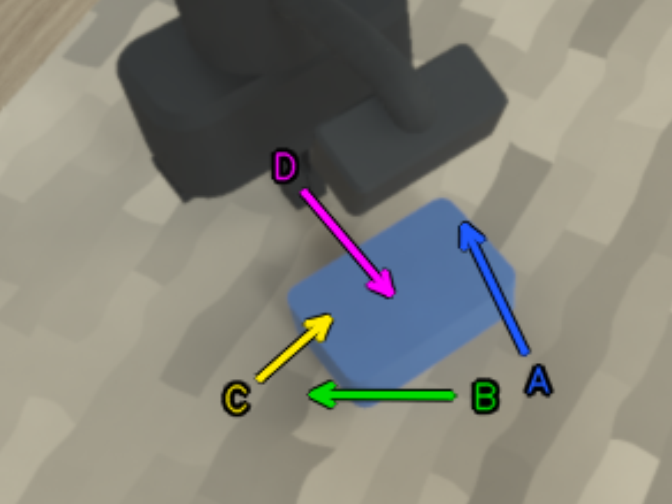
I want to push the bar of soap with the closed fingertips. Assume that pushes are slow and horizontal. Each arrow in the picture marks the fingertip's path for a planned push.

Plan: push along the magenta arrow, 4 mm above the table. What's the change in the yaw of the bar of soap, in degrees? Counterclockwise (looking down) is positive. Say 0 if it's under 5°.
0
